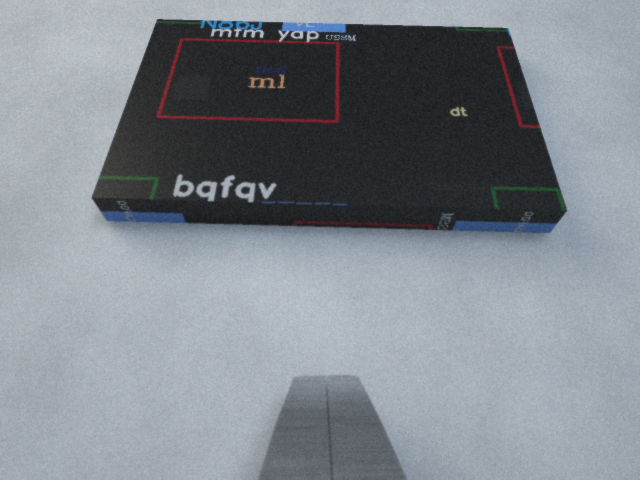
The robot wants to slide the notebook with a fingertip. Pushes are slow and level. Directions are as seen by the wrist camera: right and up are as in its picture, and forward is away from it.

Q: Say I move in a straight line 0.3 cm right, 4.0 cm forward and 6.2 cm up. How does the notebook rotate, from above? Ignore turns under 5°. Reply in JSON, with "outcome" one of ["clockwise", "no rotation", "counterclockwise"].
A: {"outcome": "no rotation"}

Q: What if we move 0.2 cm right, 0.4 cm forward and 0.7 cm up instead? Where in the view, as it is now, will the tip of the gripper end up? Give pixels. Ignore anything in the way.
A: (333, 348)
